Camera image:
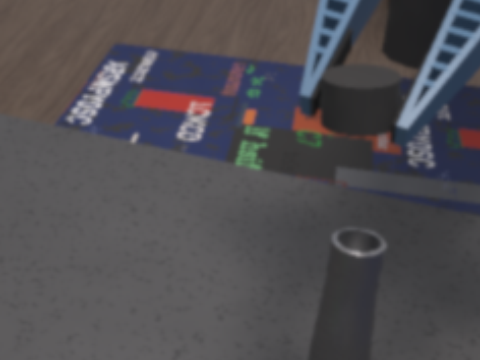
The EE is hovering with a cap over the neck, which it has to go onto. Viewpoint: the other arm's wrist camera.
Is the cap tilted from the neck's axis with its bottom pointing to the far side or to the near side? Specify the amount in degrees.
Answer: Near side, 1 deg
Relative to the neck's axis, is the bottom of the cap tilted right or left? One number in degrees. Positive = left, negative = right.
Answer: -6
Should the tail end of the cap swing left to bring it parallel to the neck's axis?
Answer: No
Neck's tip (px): (358, 240)
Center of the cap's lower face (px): (358, 123)
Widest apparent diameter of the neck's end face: 55 px
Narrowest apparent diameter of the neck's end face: 26 px
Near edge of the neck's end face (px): (357, 253)
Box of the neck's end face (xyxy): [331, 227, 386, 254]
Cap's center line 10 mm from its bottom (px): (360, 94)
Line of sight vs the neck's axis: 62 deg
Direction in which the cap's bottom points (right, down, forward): [0.02, 0.90, 0.44]
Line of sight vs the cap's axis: 70 deg
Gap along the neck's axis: 42.4 mm
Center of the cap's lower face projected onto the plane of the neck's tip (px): (341, 235)
